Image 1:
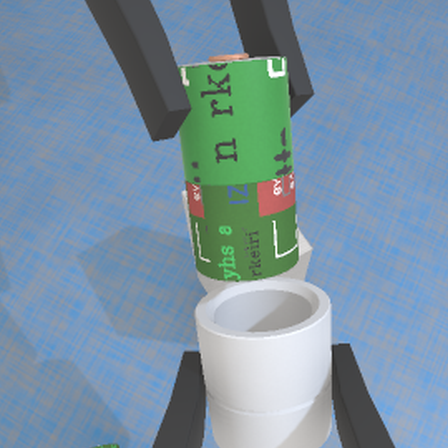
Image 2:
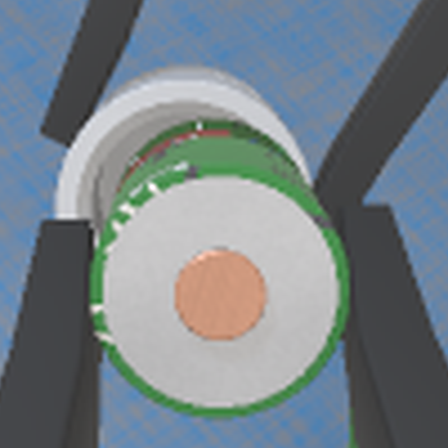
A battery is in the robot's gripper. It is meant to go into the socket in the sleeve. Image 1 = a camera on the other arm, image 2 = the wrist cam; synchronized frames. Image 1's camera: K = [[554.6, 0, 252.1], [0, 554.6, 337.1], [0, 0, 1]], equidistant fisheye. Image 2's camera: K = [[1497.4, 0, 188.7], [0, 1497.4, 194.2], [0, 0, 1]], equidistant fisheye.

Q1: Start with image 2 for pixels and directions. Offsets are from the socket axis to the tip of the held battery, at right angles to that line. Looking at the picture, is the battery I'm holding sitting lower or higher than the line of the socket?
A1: higher

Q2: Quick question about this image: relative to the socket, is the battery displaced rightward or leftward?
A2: It's displaced rightward.

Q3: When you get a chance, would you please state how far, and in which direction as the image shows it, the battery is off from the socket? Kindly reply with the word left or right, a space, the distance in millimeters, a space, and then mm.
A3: right 3.7 mm
